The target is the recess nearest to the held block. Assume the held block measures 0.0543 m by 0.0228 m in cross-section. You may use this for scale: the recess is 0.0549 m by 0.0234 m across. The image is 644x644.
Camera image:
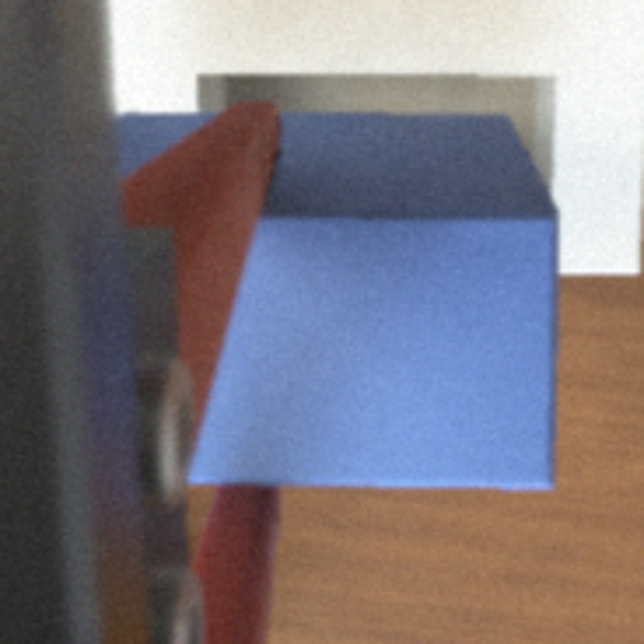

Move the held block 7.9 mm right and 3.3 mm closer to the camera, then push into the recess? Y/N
No. Tilt the held block's back end 3 deg right and 8 deg farther from the camera, pivoting on its tip. Then make that move, and slide it straight in.

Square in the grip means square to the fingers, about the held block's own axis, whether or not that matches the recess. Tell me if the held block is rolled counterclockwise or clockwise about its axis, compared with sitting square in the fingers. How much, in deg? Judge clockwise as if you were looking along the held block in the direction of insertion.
0 deg
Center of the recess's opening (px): (376, 148)
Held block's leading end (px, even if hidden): (316, 191)
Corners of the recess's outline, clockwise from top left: (195, 73), (557, 74), (552, 221), (201, 220)
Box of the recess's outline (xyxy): [195, 73, 557, 221]
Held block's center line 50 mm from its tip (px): (273, 260)
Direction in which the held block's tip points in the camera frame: [0.03, -0.14, 0.99]
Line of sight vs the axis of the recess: 15 deg
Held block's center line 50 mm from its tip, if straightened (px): (287, 325)
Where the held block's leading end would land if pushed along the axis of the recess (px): (322, 161)
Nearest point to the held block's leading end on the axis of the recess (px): (374, 177)
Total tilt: 8 deg
